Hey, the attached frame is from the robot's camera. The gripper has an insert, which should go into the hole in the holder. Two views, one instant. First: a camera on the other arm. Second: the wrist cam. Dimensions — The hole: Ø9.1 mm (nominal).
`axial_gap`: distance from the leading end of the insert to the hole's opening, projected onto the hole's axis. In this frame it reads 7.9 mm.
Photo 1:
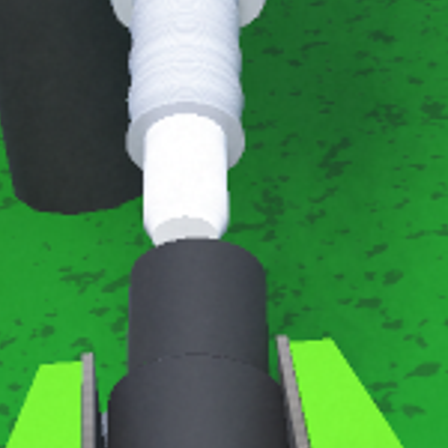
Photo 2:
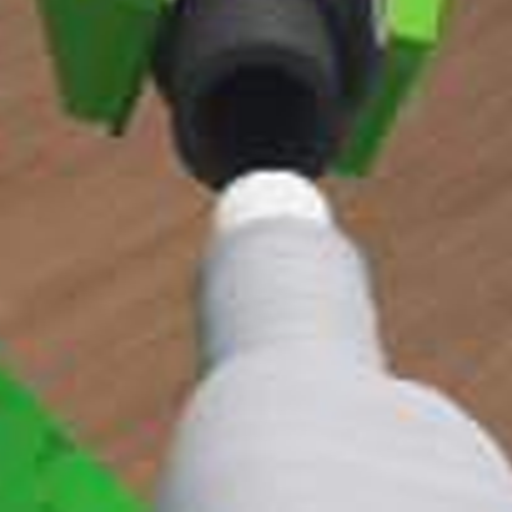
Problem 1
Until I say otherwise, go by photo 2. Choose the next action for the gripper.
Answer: Shift the insert 4 mm to the near side. Then push it straight in.
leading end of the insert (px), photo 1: (185, 237)
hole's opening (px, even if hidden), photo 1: (197, 280)
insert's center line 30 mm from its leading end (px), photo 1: (185, 25)
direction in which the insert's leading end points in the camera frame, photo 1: [-0.05, 0.75, -0.66]
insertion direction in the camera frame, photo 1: [-0.05, 0.76, -0.65]
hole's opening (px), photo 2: (257, 122)
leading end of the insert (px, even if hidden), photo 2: (268, 213)
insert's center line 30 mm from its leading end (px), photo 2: (297, 428)
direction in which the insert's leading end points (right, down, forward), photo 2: [-0.04, -0.48, 0.88]
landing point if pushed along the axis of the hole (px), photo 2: (262, 167)
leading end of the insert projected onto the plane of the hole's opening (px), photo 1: (185, 302)
